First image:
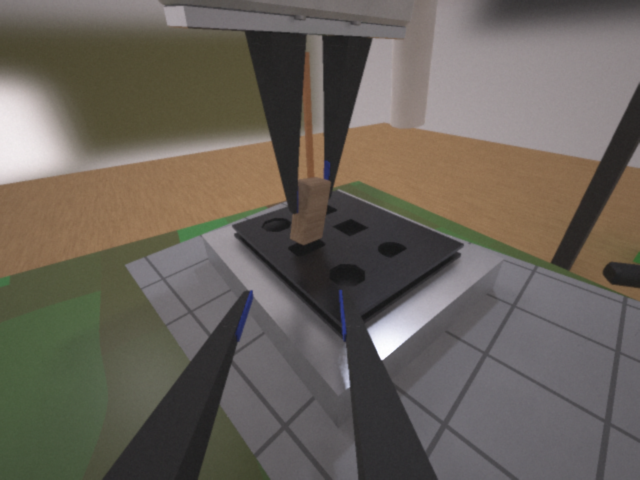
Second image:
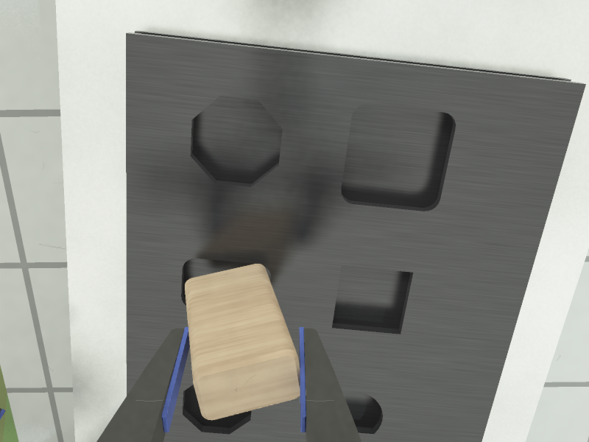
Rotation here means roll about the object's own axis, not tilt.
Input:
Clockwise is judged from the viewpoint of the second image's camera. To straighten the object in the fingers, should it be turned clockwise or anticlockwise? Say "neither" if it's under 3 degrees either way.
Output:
Clockwise

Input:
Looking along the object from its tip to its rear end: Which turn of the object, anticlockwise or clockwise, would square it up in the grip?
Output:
Anticlockwise

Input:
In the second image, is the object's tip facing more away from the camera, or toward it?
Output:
Away
